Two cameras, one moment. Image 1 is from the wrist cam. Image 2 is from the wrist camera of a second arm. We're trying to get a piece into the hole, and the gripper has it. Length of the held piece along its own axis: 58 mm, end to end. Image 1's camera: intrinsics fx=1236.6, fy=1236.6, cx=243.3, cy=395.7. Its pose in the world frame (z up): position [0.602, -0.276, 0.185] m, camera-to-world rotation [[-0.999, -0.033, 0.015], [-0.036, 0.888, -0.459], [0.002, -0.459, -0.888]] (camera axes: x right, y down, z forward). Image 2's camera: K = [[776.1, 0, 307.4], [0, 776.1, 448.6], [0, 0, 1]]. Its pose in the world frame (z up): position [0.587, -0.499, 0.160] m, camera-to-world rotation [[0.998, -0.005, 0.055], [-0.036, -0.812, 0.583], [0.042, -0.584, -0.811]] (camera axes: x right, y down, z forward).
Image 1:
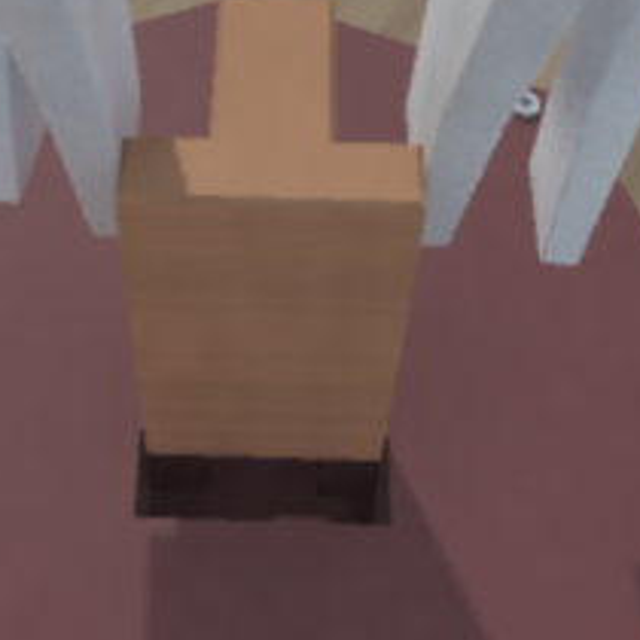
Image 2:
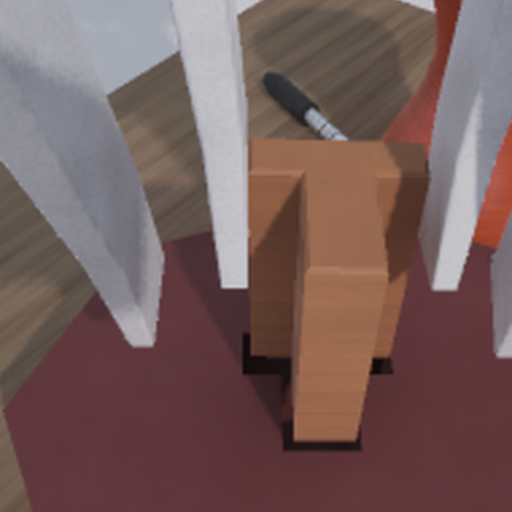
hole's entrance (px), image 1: (265, 406)
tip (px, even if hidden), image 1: (266, 363)
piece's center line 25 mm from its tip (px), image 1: (269, 265)
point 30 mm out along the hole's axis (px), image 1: (269, 311)
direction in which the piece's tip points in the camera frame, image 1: [0.00, 0.54, 0.84]
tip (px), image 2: (321, 382)
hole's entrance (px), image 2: (318, 388)
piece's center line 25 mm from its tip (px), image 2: (328, 317)
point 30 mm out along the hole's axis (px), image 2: (325, 304)
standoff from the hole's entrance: 7.4 mm
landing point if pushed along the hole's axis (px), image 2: (320, 400)
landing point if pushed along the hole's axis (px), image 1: (265, 384)
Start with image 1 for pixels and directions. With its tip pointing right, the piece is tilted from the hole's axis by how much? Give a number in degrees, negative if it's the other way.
0
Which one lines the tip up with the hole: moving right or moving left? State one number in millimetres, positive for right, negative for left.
0.1
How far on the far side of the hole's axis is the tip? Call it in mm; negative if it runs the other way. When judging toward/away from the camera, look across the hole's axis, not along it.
4.1
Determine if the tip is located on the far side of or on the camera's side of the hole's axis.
far side
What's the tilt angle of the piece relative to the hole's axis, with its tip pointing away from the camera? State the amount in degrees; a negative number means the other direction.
-5
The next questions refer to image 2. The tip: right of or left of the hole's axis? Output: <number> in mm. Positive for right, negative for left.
0.6
